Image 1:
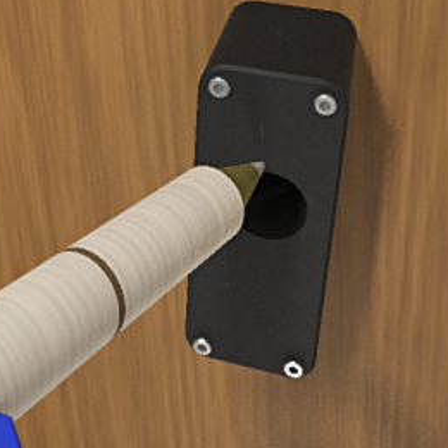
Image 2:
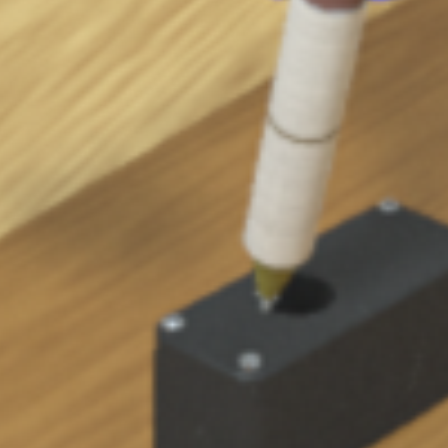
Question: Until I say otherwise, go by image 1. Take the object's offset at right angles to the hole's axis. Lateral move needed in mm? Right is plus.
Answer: 4 mm
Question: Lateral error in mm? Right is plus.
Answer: -4 mm
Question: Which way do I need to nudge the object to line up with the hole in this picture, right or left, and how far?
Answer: Right, 4 mm
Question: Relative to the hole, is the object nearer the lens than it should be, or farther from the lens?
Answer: Nearer
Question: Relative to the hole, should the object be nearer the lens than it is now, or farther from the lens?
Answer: Farther
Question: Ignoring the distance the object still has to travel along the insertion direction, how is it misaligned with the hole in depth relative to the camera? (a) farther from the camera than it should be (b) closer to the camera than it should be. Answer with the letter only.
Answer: b
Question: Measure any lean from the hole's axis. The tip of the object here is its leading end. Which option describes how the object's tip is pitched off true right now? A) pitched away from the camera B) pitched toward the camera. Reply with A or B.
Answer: A
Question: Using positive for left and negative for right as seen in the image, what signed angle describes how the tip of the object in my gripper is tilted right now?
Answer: -19.3°
